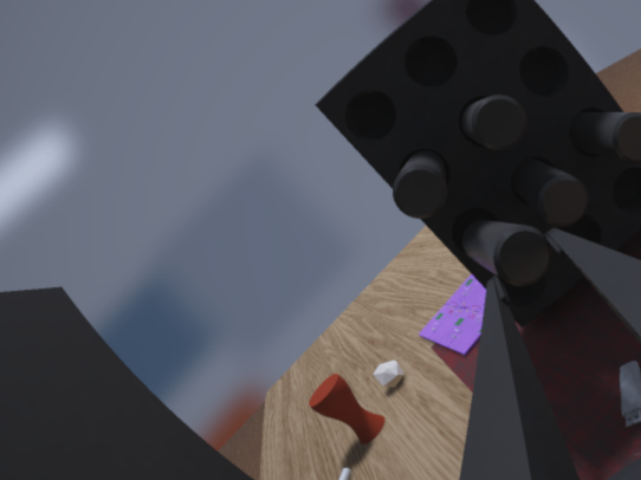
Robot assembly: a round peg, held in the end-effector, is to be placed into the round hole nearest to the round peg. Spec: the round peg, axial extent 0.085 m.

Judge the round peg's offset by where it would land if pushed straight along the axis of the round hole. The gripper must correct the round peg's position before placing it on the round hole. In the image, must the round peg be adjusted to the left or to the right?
To the left
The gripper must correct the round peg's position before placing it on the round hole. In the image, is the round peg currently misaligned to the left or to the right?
To the right
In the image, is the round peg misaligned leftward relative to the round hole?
No
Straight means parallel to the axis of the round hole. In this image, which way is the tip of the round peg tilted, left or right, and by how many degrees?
Left, 9 degrees
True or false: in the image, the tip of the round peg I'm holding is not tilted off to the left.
False
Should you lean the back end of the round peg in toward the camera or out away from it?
away
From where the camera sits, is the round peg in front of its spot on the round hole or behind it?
behind
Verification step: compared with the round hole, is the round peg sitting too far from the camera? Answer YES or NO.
YES
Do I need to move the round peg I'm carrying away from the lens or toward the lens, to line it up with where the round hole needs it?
I need to move it toward the lens.
